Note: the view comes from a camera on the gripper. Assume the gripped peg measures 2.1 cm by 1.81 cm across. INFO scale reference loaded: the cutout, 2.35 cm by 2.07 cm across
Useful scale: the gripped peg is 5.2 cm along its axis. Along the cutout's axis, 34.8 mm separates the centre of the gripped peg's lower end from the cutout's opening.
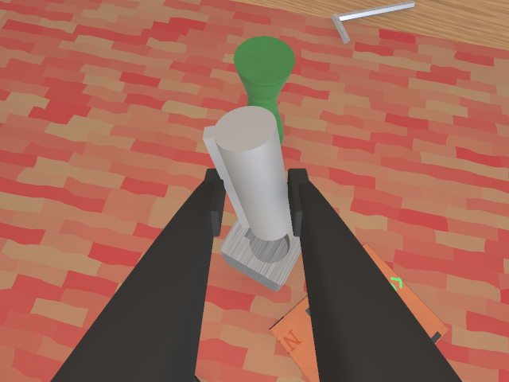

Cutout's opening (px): (269, 242)
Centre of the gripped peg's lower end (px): (271, 221)
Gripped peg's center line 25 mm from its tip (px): (260, 184)
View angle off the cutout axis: 14°
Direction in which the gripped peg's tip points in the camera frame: [0.17, 0.56, 0.81]
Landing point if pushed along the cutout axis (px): (267, 241)
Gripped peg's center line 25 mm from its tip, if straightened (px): (275, 198)

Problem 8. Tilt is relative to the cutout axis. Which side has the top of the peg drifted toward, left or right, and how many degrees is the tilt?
Left, 11°

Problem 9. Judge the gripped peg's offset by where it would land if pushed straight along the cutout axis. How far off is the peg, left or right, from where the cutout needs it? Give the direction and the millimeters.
1.3 mm left

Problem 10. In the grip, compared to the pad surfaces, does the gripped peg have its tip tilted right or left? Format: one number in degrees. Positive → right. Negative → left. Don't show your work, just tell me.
+10

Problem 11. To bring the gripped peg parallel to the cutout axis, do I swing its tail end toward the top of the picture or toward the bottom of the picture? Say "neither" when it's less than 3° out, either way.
Down

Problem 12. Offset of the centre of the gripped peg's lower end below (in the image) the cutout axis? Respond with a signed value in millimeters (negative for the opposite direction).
-0.7

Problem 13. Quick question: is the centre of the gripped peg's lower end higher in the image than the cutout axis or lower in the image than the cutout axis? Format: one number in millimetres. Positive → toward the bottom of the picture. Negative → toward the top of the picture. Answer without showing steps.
-0.7

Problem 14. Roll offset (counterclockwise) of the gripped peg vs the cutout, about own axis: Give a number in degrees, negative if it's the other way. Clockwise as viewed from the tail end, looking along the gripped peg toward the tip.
+30
